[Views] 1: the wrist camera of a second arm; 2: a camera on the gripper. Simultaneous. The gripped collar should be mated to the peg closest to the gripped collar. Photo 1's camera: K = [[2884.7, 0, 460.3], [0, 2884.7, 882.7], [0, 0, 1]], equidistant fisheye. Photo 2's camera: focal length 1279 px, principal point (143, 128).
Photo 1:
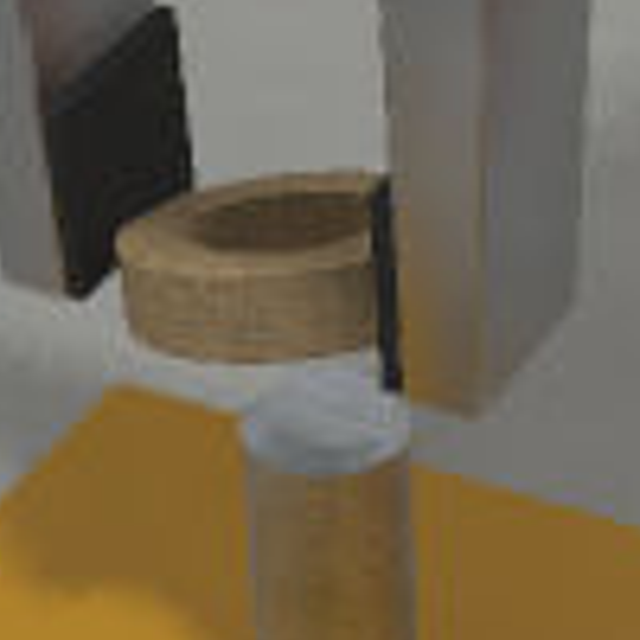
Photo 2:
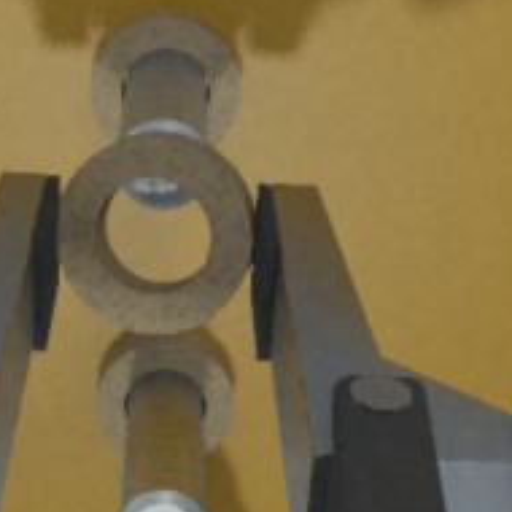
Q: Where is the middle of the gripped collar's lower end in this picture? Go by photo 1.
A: (295, 304)
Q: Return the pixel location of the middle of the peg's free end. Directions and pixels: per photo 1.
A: (325, 409)
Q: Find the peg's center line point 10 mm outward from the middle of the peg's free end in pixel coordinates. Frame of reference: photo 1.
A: (319, 281)
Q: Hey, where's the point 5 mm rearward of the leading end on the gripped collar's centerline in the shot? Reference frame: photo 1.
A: (287, 229)
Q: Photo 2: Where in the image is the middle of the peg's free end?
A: (163, 169)
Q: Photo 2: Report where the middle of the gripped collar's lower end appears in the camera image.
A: (161, 226)
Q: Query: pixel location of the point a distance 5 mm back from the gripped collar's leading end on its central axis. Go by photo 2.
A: (152, 235)
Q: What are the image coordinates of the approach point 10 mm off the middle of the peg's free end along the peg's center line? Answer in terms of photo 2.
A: (162, 200)
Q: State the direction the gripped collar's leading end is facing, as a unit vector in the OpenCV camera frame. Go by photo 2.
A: [0.20, -0.12, 0.97]
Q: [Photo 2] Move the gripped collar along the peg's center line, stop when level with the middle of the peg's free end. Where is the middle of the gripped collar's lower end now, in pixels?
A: (162, 193)
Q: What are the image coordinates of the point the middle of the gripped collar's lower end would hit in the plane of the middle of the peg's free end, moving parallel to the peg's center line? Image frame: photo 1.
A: (302, 434)
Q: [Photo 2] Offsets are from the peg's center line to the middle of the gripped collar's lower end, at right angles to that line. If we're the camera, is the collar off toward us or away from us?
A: away from us
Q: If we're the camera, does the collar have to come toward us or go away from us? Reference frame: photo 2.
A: toward us
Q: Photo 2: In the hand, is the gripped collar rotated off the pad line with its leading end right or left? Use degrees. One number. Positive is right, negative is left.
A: 11
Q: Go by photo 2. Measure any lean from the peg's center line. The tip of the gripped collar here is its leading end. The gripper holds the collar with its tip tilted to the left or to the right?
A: The tip is tilted to the right.
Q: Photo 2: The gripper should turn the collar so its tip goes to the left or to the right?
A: So the tip goes to the left.
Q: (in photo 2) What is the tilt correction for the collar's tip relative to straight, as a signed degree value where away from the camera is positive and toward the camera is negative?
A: -11°
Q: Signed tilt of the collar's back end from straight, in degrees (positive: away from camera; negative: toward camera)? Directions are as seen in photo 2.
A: -11°
